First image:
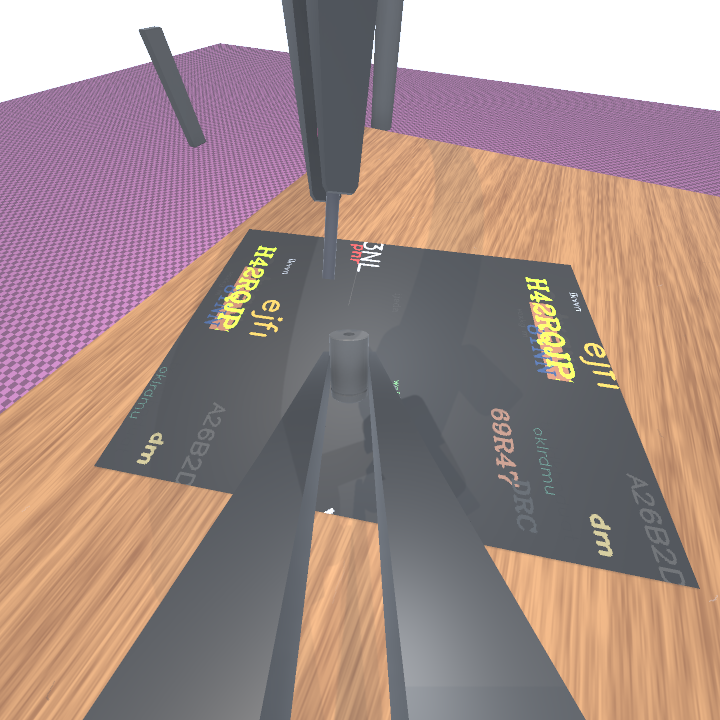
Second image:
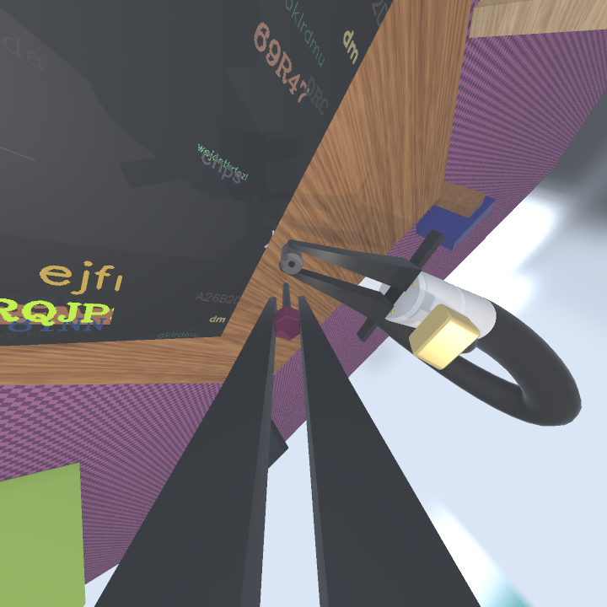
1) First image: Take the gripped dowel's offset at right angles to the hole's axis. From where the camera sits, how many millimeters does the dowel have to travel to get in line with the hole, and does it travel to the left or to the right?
8.1 mm, to the right
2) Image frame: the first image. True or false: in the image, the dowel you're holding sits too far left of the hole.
True
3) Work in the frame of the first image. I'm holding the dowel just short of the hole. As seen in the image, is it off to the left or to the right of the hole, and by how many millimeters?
To the left, 8.1 mm
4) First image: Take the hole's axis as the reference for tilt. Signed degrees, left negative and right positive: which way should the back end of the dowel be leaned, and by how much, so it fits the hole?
-5.6°
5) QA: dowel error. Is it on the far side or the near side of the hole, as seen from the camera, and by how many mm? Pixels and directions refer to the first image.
Far side, 1.8 mm
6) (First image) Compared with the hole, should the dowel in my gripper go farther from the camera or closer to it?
It should go closer to the camera.
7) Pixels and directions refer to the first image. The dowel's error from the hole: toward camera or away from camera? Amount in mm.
Away from camera, 1.8 mm.
